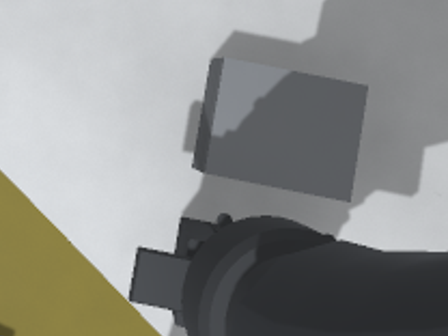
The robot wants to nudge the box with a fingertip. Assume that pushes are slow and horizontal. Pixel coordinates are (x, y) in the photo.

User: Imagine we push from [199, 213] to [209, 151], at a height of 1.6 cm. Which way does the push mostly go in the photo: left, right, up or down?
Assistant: up

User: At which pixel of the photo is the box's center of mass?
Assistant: [277, 127]

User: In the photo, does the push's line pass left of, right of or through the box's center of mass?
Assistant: Left of it

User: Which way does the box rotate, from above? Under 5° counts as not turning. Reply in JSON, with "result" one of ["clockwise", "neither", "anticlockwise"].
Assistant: {"result": "clockwise"}
